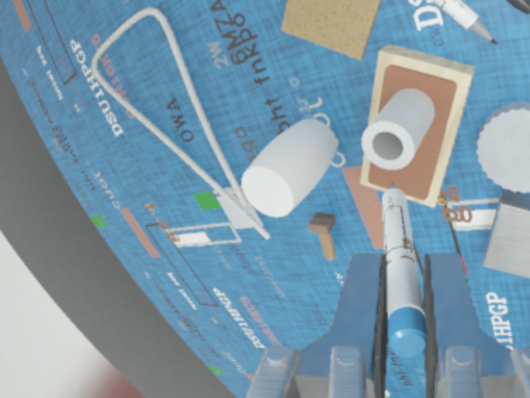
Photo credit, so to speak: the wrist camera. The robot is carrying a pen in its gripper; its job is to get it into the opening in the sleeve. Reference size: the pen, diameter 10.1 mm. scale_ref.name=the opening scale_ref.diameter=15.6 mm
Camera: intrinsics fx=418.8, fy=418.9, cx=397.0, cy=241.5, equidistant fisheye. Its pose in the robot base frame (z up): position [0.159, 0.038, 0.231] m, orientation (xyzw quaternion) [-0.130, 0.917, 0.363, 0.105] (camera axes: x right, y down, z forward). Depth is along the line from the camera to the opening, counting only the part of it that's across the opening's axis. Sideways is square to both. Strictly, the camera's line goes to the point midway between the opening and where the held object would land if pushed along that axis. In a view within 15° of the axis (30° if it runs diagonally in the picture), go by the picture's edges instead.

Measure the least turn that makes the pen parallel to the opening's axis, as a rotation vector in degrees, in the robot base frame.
[-15, 17, 0]
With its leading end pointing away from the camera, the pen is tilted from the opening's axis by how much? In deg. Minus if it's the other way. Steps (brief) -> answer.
Leading end at (392, 183)
50 mm back along its center line: (397, 235)
If it were straight, that would be at (353, 253)
The difference has a component of 30.9 px toward the camera
At about 1.87 px/mm, that's 30.9 / 1.87 = 16.5 mm
Its back end leans asin(16.5 / 50) = 19° that way, so its leading end points away from the camera
Answer: +19
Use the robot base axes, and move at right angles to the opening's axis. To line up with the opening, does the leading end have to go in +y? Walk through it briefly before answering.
Move right ≈ -11.2 mm, along [-0.96, 0.29, 0.00]
Move away from the camera ≈ -10.0 mm, along [0.29, 0.96, 0.00]
y: -11.2 × 0.29 + -10.0 × 0.96 = -12.8 mm
Answer: no
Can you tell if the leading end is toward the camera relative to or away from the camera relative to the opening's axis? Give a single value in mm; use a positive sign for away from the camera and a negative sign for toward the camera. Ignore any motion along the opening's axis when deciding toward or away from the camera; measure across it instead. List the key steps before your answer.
Leading end at (392, 183), opening at (387, 146)
Gap along the axis ≈ 10.0 mm
Pushed straight in, it lands at (398, 172)
Its miss has a component of 17.1 px away from the camera
Scale that way ≈ 1.71 px/mm
Offset = 17.1 / 1.71 = 10.0 mm
Answer: +10.0
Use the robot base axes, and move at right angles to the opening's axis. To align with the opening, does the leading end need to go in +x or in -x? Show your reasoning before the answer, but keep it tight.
Move right ≈ -11.2 mm, along [-0.96, 0.29, 0.00]
Move away from the camera ≈ -10.0 mm, along [0.29, 0.96, 0.00]
x: -11.2 × -0.96 + -10.0 × 0.29 = 7.9 mm
Answer: +x
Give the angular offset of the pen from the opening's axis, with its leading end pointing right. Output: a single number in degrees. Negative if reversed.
-12
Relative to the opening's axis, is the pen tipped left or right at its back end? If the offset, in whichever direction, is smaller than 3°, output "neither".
right
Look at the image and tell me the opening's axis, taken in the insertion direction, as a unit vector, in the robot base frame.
[0.00, 0.00, -1.00]
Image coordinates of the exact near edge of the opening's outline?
(394, 134)
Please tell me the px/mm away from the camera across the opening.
1.8
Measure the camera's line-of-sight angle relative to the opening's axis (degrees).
34
